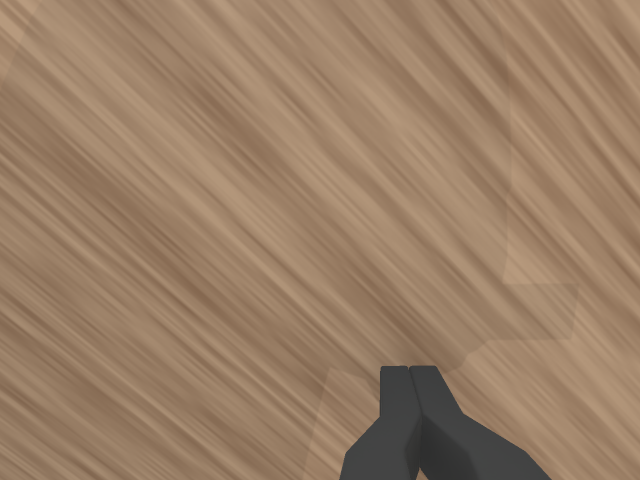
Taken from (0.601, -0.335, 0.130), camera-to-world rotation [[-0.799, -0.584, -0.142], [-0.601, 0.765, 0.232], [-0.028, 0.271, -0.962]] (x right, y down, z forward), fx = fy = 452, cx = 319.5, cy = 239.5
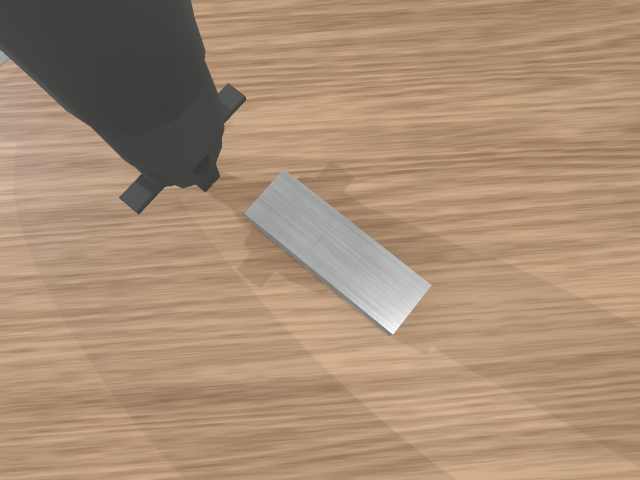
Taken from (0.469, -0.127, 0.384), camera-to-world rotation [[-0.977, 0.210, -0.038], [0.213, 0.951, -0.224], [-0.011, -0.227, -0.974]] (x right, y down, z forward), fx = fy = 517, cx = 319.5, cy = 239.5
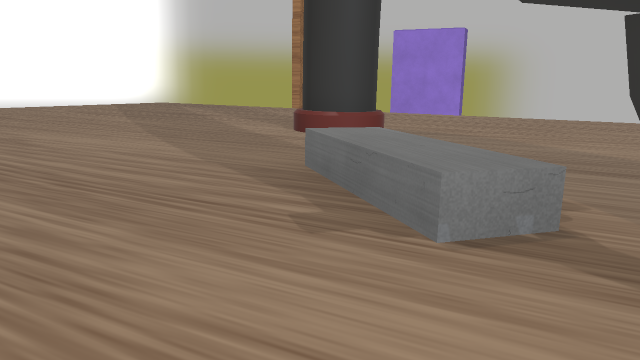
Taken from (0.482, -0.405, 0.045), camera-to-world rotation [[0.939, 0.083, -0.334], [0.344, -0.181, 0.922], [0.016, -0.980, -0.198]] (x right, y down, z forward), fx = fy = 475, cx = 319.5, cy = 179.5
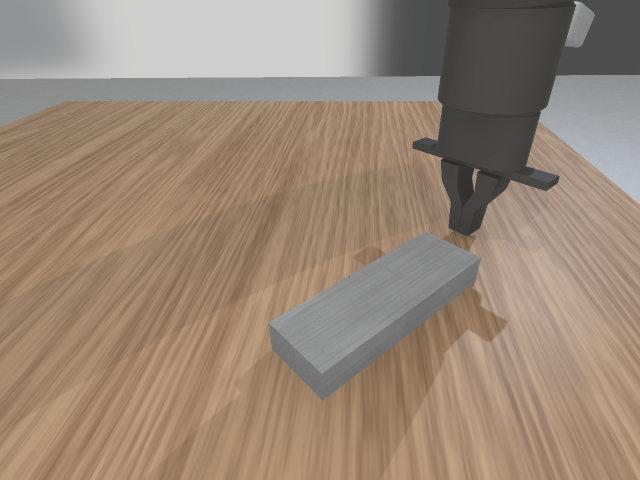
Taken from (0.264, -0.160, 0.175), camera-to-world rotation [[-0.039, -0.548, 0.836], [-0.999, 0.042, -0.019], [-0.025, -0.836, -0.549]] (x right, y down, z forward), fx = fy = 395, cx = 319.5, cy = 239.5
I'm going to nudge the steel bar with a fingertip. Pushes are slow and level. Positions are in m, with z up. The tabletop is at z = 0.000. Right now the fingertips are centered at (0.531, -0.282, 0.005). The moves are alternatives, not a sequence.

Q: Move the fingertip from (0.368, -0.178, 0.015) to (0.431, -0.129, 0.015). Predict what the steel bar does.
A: It slides, and turns clockwise by about 40° (seen from above).

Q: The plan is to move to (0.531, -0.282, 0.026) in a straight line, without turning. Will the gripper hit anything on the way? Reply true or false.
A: false

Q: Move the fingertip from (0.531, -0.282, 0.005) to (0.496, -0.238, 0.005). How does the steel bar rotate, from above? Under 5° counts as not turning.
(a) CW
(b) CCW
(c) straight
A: c

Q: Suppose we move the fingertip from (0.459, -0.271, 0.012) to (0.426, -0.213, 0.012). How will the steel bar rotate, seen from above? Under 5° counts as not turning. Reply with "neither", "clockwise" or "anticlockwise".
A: neither

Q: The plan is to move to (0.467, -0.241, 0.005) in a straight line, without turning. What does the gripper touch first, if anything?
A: The steel bar

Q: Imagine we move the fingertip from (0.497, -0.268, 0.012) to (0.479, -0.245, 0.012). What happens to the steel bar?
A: It slides along with almost no turn.

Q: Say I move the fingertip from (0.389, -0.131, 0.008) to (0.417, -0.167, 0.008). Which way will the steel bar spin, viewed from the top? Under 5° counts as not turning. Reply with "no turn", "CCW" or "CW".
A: no turn

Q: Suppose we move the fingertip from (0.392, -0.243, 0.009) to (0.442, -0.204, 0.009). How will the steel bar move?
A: It slides along with almost no turn.

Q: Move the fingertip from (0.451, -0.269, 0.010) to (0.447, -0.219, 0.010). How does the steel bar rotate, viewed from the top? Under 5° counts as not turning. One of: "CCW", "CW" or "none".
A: CCW

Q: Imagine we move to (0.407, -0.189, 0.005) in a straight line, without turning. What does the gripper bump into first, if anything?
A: The steel bar

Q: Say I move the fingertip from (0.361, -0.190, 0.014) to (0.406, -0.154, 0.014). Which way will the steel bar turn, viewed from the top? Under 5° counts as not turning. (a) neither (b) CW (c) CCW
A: b

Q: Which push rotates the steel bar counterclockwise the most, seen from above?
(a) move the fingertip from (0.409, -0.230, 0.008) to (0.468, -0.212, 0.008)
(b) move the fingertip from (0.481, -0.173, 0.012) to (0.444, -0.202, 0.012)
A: (a)

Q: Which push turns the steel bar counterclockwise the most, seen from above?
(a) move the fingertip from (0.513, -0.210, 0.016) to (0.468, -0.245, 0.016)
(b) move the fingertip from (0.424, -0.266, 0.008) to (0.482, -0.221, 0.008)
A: (b)
